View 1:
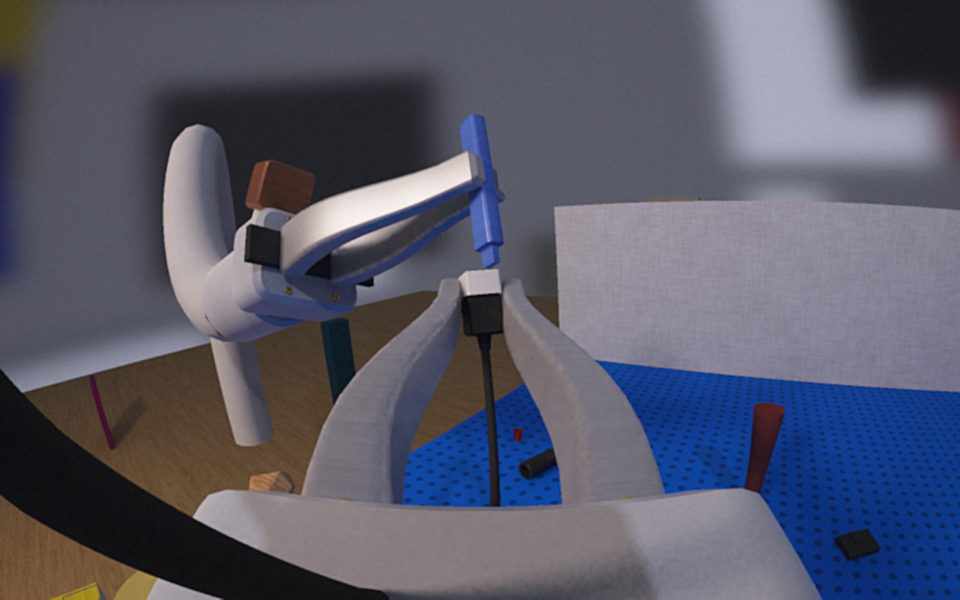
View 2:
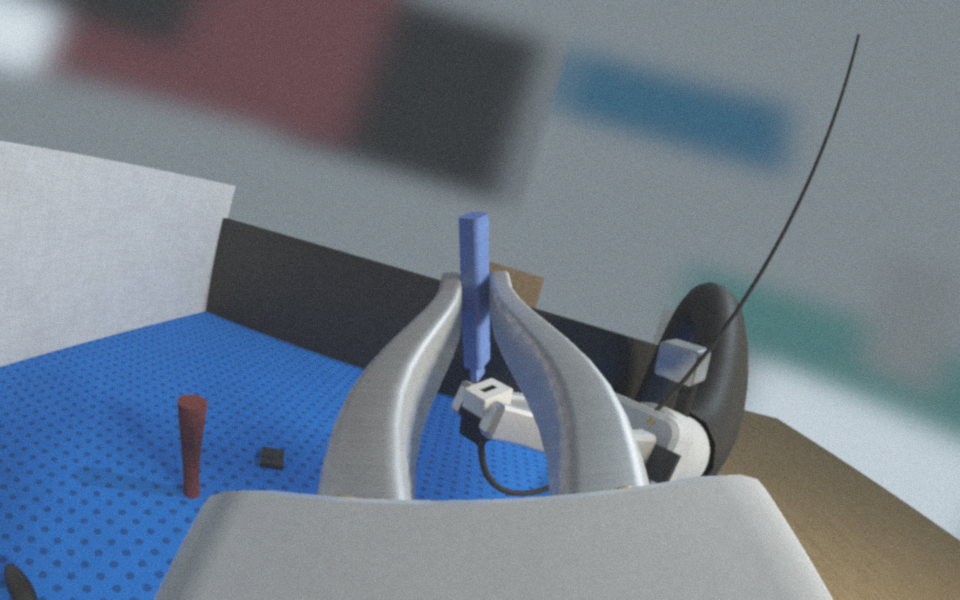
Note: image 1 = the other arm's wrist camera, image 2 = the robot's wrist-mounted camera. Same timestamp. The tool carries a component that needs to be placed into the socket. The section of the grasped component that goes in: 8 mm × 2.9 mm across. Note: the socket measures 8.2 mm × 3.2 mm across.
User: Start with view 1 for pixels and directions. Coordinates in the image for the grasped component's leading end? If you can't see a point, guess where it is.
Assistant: (491, 265)
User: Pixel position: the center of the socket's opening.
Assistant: (477, 273)
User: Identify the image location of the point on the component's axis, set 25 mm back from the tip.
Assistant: (484, 208)
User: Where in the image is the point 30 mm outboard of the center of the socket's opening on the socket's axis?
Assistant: (470, 199)
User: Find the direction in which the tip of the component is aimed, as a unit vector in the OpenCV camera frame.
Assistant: [0.12, 0.97, -0.23]
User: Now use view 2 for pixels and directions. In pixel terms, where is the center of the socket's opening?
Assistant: (488, 388)
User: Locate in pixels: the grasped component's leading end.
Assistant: (477, 377)
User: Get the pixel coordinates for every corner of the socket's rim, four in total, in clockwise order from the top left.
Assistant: (479, 389), (492, 384), (497, 387), (484, 392)
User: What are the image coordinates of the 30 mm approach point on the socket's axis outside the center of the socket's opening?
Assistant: (497, 323)
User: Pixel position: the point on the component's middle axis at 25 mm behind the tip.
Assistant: (476, 325)
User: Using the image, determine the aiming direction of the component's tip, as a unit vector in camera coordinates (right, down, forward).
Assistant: [0.02, 0.92, 0.39]
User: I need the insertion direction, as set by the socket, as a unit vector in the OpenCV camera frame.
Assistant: [-0.11, 0.95, 0.28]
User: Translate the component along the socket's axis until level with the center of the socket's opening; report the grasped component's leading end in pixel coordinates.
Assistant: (476, 383)
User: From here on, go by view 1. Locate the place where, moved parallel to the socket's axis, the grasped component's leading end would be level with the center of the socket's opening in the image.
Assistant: (492, 272)
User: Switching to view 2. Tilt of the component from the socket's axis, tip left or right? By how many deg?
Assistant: 7° right
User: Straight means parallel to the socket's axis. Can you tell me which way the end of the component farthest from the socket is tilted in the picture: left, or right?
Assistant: Left
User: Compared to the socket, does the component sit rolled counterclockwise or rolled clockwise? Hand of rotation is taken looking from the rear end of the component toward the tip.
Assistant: Counterclockwise
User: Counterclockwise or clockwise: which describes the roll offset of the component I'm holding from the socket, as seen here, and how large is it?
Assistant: Counterclockwise, 21°.
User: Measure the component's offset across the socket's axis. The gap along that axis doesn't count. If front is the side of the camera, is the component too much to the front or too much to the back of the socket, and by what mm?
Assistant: Too much to the back, 3.2 mm.
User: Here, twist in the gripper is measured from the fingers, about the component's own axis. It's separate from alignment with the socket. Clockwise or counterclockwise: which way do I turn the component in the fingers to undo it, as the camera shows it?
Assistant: counterclockwise
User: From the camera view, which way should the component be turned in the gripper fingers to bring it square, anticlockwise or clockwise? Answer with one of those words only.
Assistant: anticlockwise
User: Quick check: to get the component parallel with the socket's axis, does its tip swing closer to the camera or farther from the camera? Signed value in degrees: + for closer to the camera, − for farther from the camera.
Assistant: 7
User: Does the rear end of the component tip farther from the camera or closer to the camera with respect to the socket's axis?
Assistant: Closer
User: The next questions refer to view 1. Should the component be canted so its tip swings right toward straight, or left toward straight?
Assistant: Left
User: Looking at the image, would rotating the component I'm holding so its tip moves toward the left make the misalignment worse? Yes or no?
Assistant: No
